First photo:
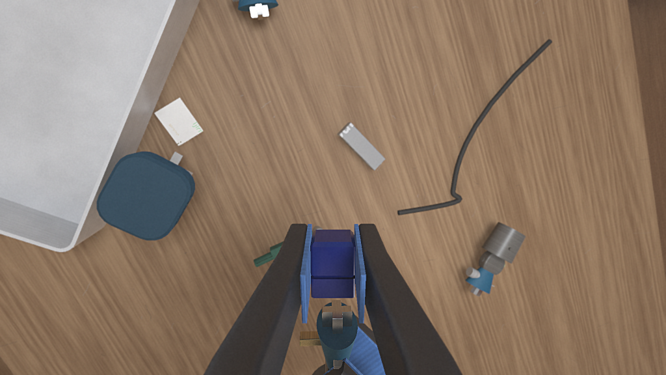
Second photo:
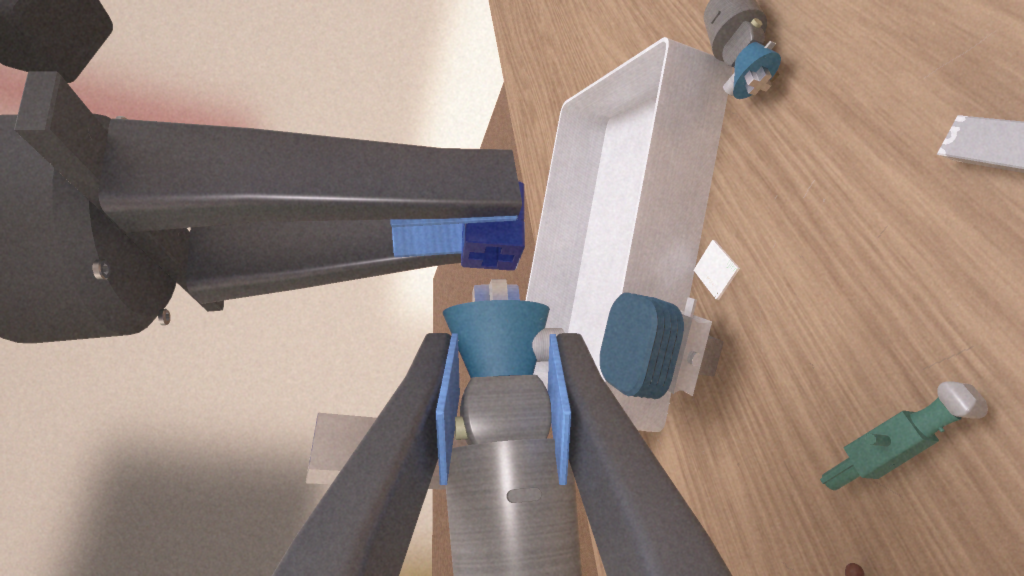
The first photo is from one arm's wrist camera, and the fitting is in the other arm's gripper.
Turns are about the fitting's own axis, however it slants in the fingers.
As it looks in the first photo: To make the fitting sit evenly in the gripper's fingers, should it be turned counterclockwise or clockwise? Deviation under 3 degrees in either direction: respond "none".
Clockwise
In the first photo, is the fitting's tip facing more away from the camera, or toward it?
Toward
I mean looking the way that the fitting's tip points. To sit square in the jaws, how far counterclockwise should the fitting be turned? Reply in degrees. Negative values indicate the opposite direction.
10
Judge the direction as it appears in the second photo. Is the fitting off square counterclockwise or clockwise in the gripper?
Clockwise
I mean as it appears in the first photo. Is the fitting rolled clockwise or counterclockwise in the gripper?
Counterclockwise
